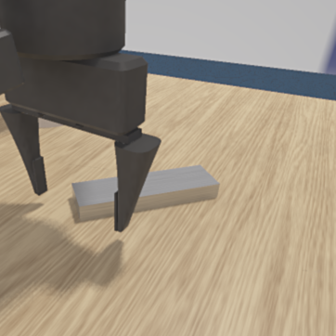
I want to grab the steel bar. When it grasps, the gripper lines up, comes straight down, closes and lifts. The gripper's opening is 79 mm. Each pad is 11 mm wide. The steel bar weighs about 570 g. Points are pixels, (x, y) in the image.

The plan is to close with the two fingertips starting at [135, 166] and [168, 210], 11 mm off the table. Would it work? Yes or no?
Yes
